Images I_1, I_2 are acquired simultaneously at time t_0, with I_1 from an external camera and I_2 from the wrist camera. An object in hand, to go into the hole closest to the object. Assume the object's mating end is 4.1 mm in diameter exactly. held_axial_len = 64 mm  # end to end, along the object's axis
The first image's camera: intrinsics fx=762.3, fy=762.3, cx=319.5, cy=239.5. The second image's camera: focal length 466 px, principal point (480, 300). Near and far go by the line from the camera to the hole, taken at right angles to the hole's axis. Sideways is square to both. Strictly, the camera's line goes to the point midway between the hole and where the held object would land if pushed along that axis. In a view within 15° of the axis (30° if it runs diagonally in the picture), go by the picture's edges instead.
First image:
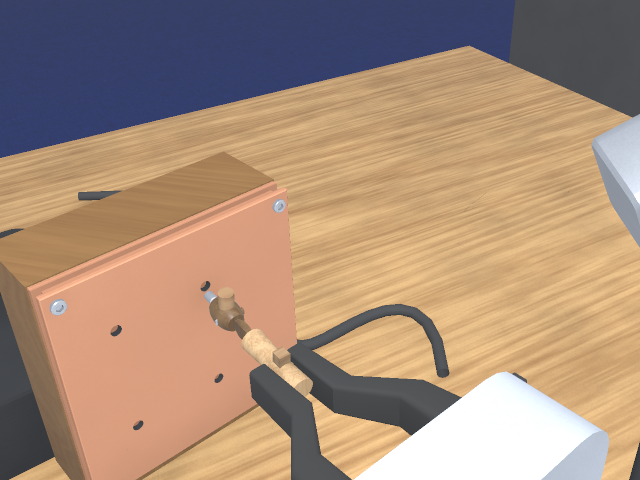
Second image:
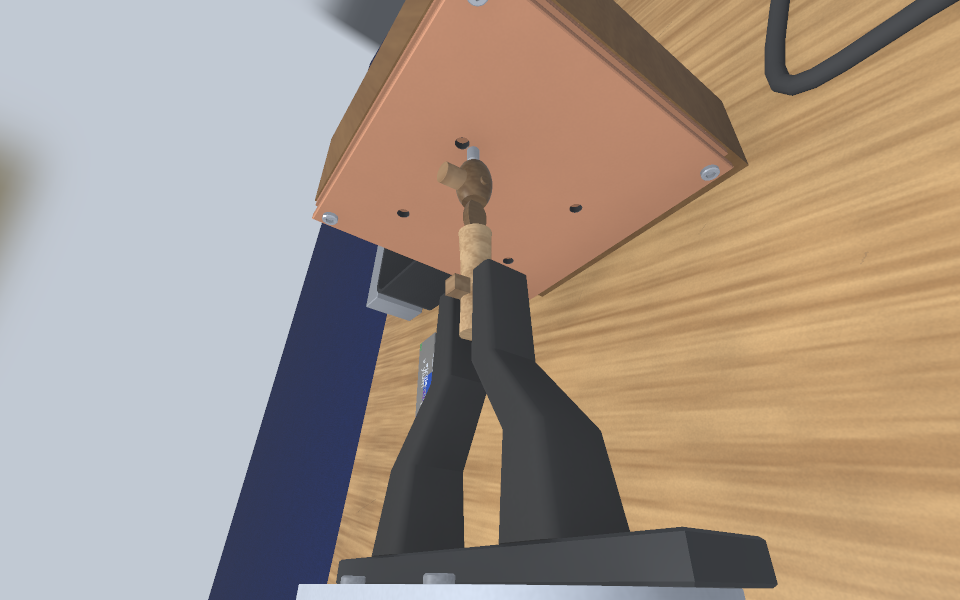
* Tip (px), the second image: (473, 150)
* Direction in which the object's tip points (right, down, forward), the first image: [-0.61, -0.49, 0.62]
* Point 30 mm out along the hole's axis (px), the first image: (249, 320)
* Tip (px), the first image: (208, 294)
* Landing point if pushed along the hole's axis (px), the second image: (473, 148)
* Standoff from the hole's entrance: 0.8 mm
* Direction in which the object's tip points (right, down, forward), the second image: [-0.03, -0.90, 0.44]
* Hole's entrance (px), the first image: (205, 286)
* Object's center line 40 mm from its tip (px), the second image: (475, 256)
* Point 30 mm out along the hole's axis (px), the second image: (458, 213)

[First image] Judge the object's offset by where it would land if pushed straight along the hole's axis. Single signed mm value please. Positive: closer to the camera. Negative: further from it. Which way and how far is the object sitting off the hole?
-3.5

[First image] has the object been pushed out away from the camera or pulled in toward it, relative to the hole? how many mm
pushed out away from the camera, 3.5 mm
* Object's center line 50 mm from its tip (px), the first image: (279, 366)
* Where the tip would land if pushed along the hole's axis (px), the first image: (207, 294)
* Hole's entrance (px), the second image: (462, 143)
